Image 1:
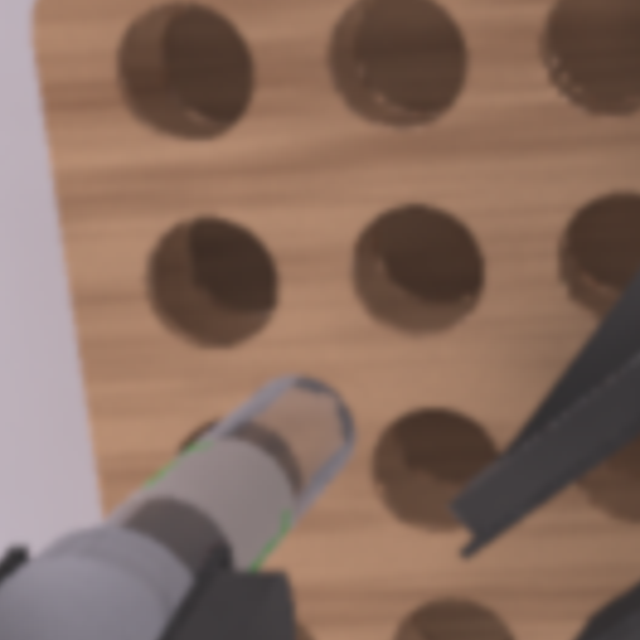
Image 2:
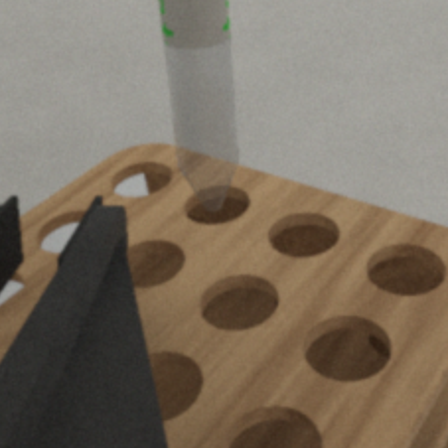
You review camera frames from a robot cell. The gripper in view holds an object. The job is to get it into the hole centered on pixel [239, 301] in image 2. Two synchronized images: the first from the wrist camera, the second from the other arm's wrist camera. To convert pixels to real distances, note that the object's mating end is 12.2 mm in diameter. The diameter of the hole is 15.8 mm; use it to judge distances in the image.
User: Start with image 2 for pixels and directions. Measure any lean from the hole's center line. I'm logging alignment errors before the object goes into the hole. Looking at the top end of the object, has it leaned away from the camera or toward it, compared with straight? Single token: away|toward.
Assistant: away
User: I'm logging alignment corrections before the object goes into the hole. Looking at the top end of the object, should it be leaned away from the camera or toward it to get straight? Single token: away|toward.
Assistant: toward
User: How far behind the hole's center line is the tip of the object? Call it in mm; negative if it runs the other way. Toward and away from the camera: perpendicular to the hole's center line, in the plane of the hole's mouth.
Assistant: 16
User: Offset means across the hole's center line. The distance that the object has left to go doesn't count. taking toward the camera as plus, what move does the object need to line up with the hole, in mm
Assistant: +16 mm
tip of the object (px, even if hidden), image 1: (324, 406)
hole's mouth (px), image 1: (417, 271)
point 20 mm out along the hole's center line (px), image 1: (393, 306)
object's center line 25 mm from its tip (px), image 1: (263, 467)
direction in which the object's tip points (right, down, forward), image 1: [0.08, -0.27, 0.96]
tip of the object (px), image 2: (213, 207)
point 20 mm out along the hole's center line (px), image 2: (227, 219)
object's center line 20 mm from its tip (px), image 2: (204, 120)
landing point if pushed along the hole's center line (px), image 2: (220, 252)
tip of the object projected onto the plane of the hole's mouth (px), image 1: (342, 381)
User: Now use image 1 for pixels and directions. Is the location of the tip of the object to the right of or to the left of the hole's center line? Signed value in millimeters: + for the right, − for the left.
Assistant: -9
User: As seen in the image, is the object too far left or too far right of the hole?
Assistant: Too far left
